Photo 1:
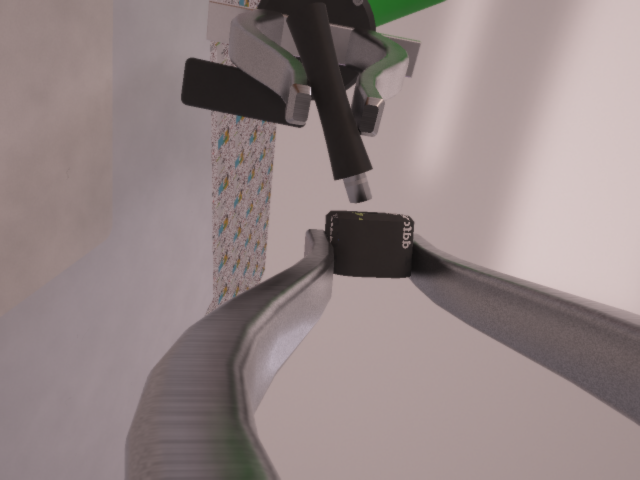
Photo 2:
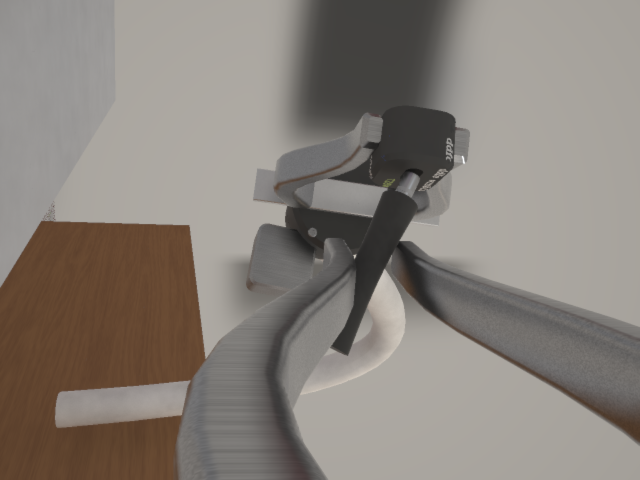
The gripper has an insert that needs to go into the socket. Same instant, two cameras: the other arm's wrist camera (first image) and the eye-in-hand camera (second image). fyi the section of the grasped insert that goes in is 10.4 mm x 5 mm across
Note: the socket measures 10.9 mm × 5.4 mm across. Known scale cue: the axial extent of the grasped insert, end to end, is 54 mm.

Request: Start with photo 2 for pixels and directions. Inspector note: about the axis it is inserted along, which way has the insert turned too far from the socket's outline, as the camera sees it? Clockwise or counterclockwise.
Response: counterclockwise
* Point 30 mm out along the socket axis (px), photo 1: (374, 104)
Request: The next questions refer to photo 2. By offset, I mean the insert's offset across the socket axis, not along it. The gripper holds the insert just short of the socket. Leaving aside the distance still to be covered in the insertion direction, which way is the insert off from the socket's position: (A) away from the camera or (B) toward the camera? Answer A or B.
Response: B
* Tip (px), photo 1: (361, 200)
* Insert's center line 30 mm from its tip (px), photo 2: (366, 269)
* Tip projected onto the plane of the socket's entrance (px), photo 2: (411, 169)
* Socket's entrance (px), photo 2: (411, 175)
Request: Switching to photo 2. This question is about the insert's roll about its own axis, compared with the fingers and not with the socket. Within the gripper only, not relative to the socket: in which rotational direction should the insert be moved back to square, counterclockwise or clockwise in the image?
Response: Clockwise
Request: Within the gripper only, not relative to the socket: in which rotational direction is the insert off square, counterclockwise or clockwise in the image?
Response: Counterclockwise
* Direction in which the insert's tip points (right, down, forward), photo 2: [0.45, -0.86, 0.23]
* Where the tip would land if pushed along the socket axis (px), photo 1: (360, 211)
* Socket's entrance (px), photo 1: (368, 212)
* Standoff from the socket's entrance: 3.3 mm
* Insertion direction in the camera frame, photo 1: [-0.05, 1.00, 0.08]
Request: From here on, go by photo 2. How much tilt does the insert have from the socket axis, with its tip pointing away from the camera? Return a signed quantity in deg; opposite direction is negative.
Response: 4.2
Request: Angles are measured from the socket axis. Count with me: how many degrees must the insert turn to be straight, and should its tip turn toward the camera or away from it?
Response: 4.2 degrees, toward the camera.
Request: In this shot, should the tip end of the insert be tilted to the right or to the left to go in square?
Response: It should be tilted to the left.
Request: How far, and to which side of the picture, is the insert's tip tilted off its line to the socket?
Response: 20.1° to the right
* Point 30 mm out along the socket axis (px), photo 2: (404, 271)
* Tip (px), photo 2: (410, 179)
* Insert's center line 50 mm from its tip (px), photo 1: (309, 27)
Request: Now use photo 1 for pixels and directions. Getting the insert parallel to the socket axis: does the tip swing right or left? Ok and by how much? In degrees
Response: Left, 19.6°
